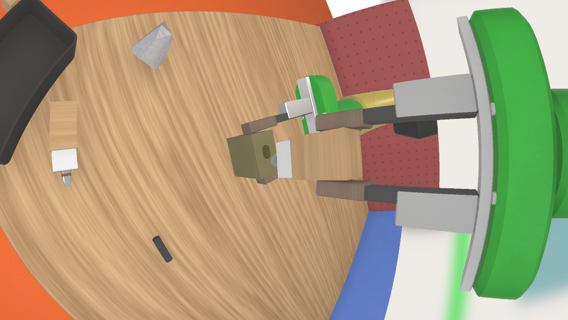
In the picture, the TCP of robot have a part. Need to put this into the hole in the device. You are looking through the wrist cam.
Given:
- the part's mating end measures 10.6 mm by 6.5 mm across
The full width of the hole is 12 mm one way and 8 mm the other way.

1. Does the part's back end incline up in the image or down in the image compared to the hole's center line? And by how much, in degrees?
4° up
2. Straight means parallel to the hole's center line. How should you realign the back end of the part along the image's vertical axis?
Tilt it down
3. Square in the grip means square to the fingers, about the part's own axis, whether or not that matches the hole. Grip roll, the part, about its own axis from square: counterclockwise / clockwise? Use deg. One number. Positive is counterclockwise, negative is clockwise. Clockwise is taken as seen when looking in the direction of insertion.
0
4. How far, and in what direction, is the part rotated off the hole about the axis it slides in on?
13 degrees clockwise
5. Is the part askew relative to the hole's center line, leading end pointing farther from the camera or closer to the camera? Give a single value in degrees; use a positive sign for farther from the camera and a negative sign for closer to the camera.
2
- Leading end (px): [272, 160]
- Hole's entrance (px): [266, 151]
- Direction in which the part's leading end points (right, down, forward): [-0.65, 0.06, 0.75]
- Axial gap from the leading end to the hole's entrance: 7 mm
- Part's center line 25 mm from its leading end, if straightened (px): [293, 161]
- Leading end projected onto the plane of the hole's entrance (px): [266, 160]
